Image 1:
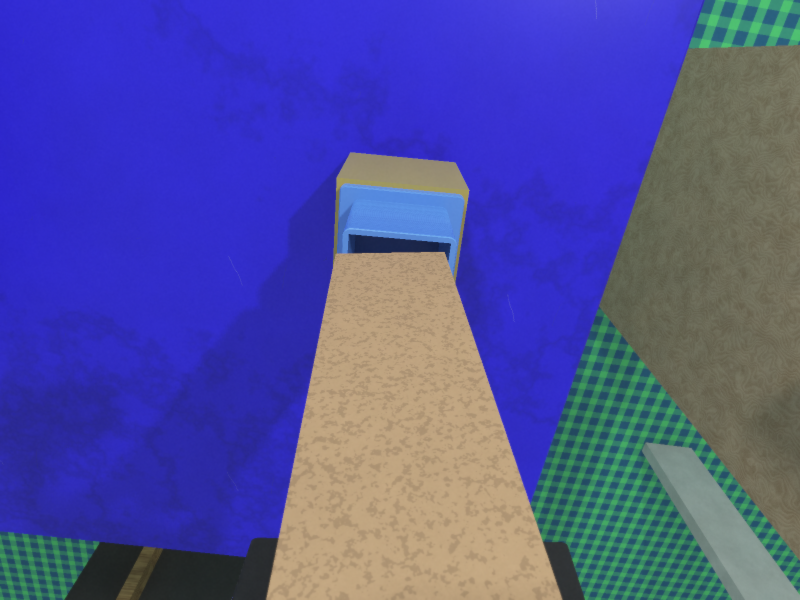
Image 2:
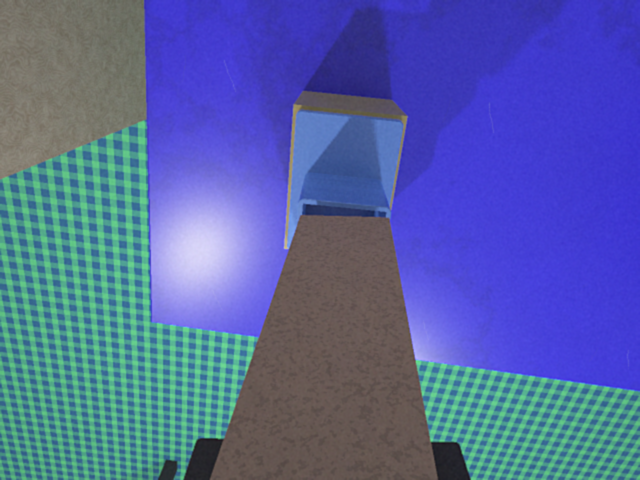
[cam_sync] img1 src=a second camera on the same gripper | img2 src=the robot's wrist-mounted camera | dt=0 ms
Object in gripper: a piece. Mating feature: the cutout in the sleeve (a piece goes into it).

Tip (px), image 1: (390, 301)
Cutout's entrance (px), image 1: (395, 285)
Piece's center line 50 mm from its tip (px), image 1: (394, 371)
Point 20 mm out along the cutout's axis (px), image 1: (394, 306)
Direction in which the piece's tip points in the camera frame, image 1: [-0.04, -0.43, 0.90]
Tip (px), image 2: (343, 256)
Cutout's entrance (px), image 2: (340, 245)
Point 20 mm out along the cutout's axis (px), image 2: (340, 263)
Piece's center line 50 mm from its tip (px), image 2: (339, 314)
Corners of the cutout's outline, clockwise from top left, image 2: (302, 203), (386, 211), (374, 284), (296, 276)
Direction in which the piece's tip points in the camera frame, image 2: [0.08, -0.41, 0.91]
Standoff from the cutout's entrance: 14 mm
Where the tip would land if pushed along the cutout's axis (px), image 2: (343, 244)
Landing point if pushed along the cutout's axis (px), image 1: (391, 287)

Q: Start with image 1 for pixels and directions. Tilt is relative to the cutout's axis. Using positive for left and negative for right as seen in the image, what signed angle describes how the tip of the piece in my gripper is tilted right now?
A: 3°

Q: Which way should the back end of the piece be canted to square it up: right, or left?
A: It should be canted left.

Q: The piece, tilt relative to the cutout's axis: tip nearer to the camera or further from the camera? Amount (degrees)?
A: 0°

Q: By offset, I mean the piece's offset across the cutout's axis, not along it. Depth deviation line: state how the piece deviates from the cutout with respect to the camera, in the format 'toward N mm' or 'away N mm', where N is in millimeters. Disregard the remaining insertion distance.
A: away 1 mm

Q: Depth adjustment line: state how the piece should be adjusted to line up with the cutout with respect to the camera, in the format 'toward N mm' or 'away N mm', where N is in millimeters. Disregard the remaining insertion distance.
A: toward 1 mm

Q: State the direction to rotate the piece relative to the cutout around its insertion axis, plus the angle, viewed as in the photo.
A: clockwise, 6°

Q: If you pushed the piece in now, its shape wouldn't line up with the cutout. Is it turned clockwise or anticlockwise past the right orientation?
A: It's turned anticlockwise past it.

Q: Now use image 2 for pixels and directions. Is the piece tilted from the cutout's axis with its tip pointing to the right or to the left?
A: Right
